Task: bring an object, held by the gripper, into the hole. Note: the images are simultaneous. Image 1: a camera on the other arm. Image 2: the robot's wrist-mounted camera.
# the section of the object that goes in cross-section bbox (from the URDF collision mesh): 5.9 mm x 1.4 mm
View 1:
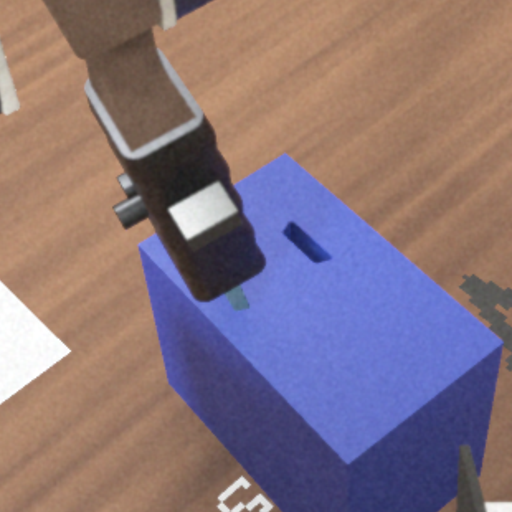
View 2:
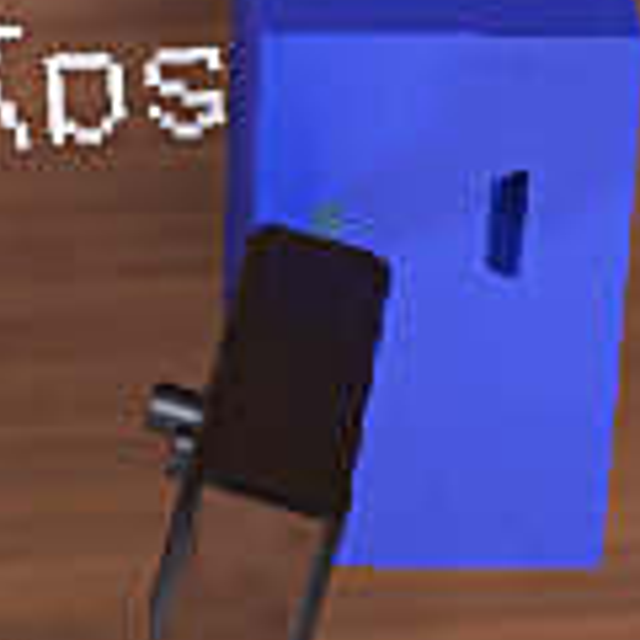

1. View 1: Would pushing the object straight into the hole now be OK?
No. Tilt the object's back end 9.4° to the right and 4.9° away from the viewer, pivoting on its leading end. Roll it 11.5° anticlockwise, as seen from its back end. Shift the object 7.5 mm to the right and 5.8 mm away from the viewer. Then guide it straight in.
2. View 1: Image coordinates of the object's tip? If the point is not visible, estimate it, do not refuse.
[230, 289]
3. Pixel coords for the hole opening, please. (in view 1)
[305, 243]
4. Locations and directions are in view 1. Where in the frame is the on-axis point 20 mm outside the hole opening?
[298, 94]
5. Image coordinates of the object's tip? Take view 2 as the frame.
[318, 247]
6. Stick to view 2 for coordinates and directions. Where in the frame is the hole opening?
[506, 225]
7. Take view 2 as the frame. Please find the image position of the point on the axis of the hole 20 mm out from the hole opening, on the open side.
[560, 466]
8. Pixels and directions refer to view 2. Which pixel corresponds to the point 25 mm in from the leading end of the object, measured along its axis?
[251, 545]
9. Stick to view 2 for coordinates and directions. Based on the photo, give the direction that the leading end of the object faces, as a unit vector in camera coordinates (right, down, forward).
[0.18, -0.34, 0.92]
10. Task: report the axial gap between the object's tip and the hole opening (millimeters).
1.3 mm
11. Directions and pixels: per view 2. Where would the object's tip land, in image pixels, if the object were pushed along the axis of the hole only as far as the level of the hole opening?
[316, 233]
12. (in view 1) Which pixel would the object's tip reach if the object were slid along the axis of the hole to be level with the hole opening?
[231, 298]
